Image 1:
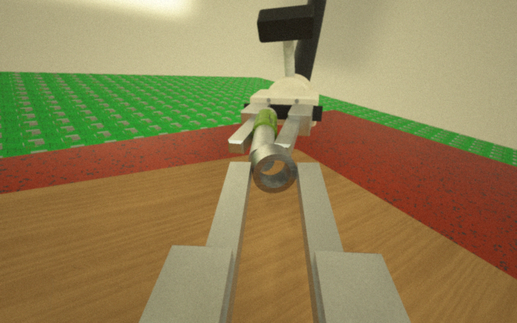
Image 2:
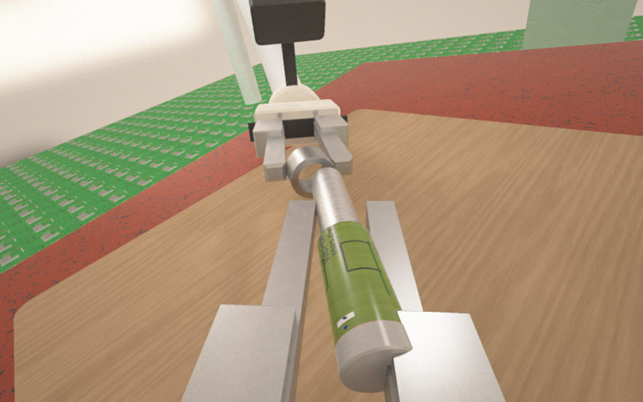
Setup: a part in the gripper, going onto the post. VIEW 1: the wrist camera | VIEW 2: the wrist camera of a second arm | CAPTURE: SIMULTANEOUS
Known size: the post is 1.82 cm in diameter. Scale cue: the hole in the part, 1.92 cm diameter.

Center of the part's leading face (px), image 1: (270, 162)
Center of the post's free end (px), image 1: (261, 160)
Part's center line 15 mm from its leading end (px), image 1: (274, 173)
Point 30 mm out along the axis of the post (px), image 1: (258, 183)
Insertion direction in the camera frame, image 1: [0.08, -0.44, 0.89]
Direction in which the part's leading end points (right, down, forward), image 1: [-0.10, -0.43, 0.90]
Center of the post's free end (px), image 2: (326, 181)
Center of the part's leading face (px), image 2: (314, 178)
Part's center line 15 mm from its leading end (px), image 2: (307, 167)
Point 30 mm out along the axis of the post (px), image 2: (320, 159)
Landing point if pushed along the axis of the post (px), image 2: (315, 181)
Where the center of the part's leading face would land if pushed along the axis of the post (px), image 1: (270, 159)
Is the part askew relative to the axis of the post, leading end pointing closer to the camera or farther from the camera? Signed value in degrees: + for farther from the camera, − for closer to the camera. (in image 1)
1
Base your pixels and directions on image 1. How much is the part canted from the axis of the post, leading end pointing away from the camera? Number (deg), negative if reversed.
1
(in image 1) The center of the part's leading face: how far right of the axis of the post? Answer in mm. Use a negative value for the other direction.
6.6
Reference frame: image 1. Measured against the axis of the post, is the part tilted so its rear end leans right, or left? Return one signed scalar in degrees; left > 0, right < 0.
-10
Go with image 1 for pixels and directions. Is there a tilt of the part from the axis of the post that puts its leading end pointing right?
No
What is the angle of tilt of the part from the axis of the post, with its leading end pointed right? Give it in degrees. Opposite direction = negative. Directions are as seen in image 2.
10
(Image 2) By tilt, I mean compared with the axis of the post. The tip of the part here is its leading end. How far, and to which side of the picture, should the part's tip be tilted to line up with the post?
10° to the left
